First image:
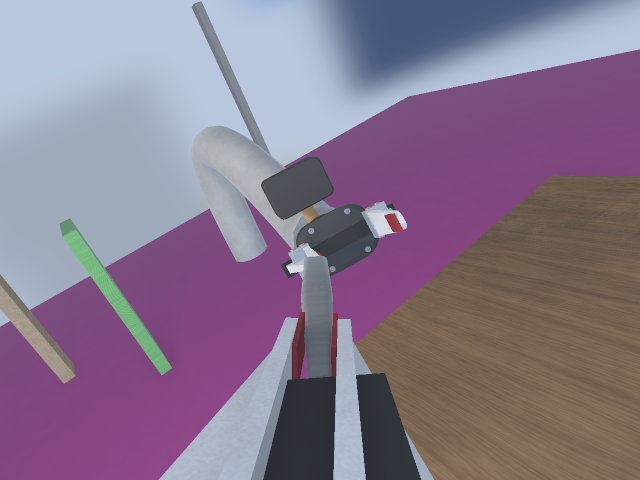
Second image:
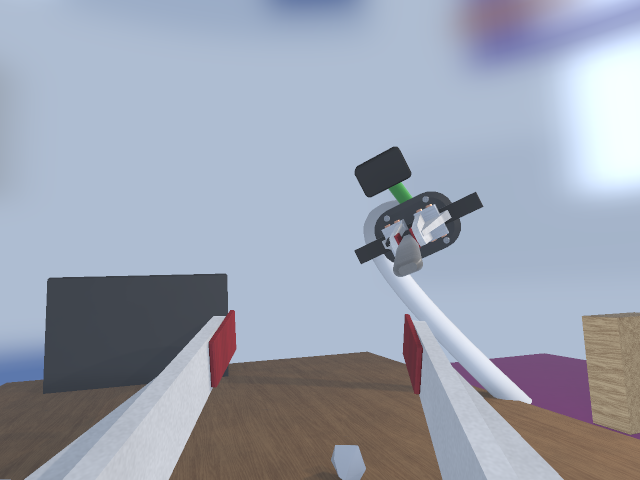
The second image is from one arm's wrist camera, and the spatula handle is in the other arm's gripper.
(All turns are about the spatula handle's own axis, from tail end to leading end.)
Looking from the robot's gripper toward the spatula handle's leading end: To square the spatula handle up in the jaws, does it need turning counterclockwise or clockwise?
clockwise

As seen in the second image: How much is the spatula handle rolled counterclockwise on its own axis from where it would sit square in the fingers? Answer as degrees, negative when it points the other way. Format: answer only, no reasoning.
-4

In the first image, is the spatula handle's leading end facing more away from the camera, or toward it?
away

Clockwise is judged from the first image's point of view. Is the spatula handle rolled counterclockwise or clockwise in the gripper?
counterclockwise
